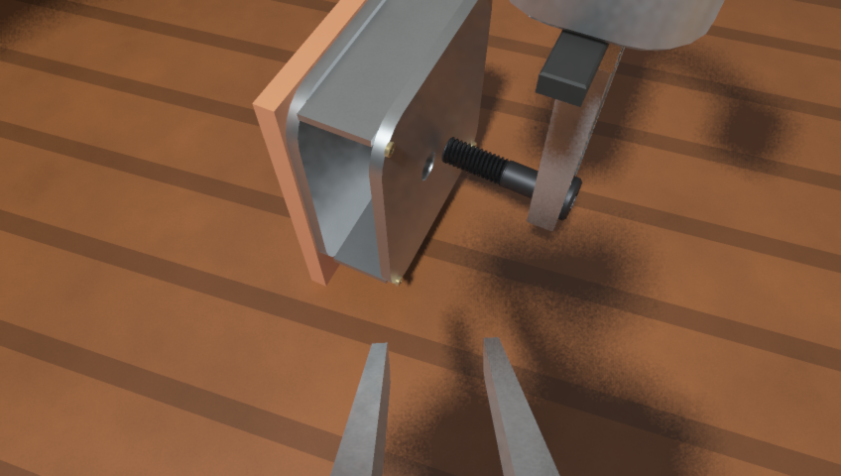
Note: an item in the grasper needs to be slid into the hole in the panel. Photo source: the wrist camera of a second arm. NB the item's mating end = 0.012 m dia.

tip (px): x=447, y=149
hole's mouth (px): x=428, y=166
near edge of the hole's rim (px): x=424, y=165
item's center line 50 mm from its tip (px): x=556, y=193
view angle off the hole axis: 75°
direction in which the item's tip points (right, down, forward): [-0.88, -0.40, 0.25]
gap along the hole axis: 2.4 mm
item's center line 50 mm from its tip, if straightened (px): x=558, y=189
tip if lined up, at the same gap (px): x=433, y=168
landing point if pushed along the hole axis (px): x=442, y=147
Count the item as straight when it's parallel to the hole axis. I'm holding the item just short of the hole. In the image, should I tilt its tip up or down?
Down
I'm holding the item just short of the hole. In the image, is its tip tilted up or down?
Up
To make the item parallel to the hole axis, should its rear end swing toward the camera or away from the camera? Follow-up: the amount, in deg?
away, 2°
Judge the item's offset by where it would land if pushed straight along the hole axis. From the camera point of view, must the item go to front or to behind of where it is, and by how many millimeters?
To front, 11.5 mm
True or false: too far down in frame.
False
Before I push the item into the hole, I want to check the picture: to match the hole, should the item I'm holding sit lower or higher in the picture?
lower
